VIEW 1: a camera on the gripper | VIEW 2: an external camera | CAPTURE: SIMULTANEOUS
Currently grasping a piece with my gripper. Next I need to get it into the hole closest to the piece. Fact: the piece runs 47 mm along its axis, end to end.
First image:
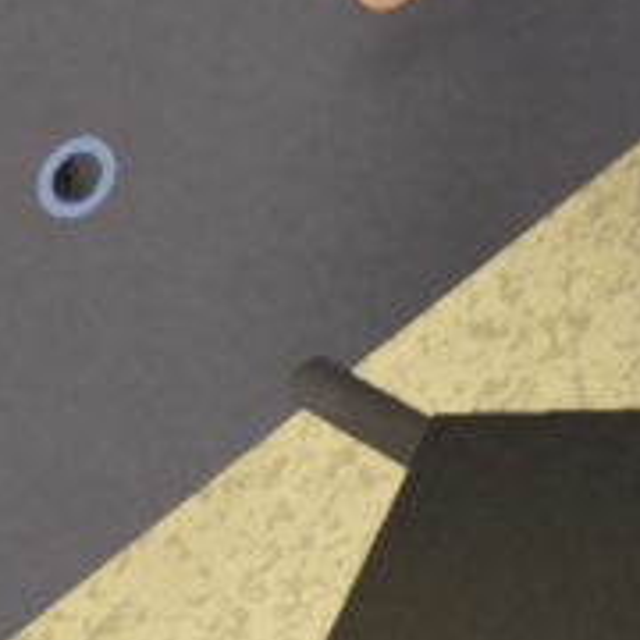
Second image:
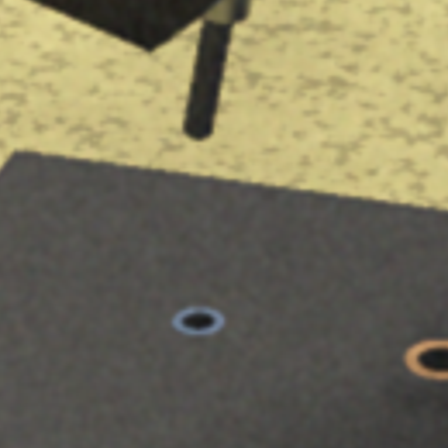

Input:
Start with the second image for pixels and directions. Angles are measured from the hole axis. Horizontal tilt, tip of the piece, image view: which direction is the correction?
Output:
Right
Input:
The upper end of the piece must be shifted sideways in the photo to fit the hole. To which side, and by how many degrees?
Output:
Left, 10.2°
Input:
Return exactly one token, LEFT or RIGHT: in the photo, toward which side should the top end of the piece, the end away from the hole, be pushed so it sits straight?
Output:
LEFT
